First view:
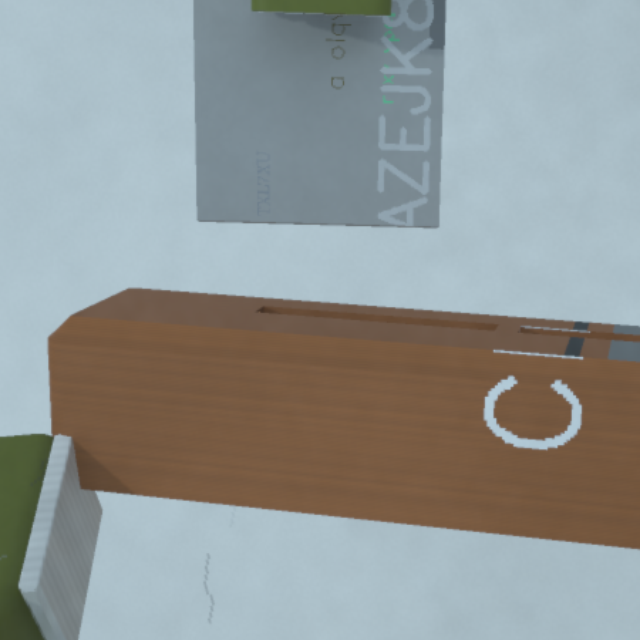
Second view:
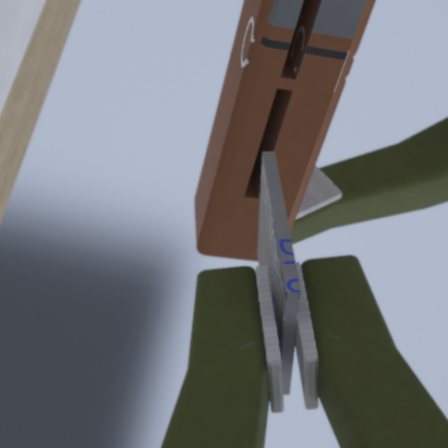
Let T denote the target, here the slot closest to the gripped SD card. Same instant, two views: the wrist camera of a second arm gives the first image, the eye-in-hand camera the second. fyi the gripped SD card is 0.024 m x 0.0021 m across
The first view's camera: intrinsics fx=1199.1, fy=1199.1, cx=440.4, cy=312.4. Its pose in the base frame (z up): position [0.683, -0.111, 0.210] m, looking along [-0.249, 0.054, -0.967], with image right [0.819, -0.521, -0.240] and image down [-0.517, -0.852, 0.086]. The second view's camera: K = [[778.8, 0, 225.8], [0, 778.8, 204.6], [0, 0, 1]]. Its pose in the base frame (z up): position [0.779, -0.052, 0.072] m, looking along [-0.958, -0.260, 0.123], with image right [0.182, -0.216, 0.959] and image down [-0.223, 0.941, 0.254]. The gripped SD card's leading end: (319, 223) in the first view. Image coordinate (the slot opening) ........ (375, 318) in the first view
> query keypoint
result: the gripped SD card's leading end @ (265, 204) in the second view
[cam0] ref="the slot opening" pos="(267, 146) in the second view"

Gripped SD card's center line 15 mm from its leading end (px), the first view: (320, 71)
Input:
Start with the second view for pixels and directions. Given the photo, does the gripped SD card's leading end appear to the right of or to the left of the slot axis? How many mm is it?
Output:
2.0 mm left
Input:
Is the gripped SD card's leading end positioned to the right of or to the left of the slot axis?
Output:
Left
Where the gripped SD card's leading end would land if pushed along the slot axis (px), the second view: (260, 172)
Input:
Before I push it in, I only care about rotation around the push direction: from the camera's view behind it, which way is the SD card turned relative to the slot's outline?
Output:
Counterclockwise
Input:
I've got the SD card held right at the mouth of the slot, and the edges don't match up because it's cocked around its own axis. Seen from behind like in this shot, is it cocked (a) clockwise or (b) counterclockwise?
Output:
b
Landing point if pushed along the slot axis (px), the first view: (318, 314)
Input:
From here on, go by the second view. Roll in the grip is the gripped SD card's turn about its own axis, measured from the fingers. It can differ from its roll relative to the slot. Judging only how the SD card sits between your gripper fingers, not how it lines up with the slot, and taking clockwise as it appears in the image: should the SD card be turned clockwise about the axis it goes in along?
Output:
No
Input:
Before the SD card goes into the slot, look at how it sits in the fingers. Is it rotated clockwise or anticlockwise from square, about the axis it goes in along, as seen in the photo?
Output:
It's rotated clockwise from square.
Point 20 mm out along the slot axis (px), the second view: (279, 219)
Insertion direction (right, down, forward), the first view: [-0.03, 0.97, 0.23]
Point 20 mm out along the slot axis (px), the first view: (380, 118)
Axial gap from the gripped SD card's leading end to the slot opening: 9.3 mm
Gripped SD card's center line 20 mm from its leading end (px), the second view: (278, 287)
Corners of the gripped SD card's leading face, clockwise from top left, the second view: (262, 151), (274, 150), (268, 252), (257, 253)
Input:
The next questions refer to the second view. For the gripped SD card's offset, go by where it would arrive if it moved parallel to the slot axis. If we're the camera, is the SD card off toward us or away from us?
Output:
away from us
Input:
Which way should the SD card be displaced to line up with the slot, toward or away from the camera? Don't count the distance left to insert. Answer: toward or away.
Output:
toward
